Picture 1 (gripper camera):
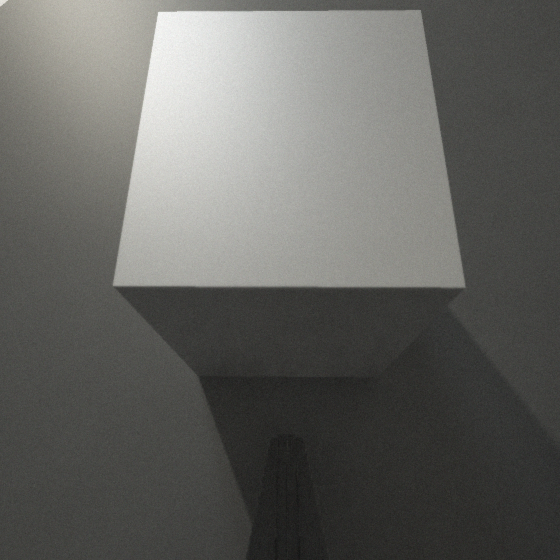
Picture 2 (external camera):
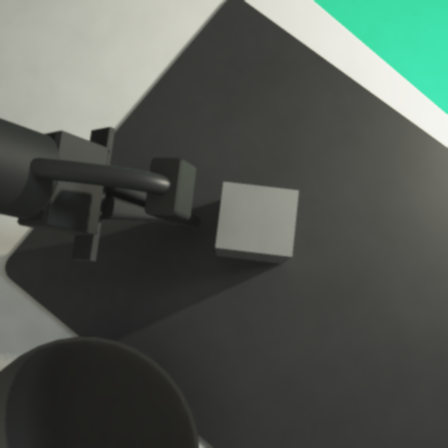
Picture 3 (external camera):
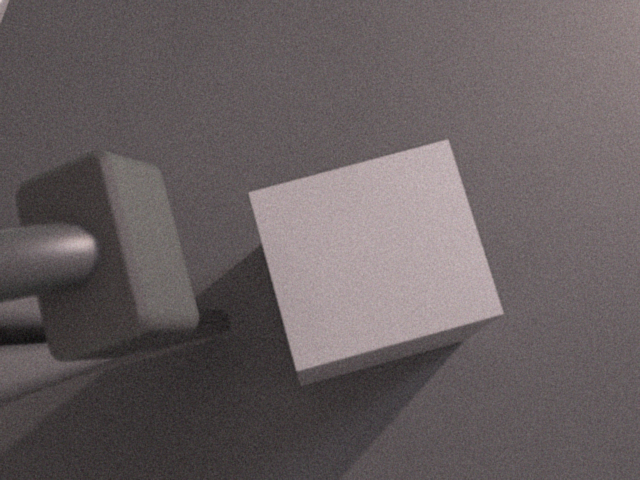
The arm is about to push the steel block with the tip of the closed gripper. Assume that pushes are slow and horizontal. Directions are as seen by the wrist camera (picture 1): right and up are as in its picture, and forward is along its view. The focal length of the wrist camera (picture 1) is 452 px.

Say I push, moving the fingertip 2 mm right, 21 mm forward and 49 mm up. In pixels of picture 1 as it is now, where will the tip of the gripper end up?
(292, 278)

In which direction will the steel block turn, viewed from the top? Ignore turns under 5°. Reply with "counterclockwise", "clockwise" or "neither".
neither

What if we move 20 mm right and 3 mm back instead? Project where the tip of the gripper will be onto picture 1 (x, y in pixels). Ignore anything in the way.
(363, 467)

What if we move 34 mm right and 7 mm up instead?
(415, 435)
